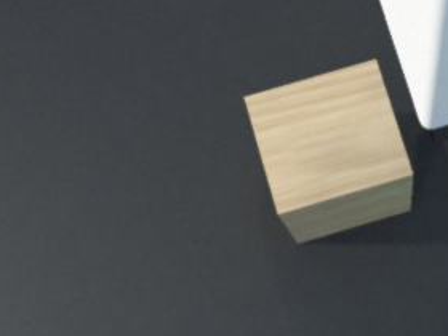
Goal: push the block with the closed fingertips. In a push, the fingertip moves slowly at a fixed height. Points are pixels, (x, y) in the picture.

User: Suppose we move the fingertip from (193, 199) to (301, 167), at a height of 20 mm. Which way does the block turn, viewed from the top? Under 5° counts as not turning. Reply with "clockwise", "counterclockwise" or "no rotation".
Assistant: no rotation
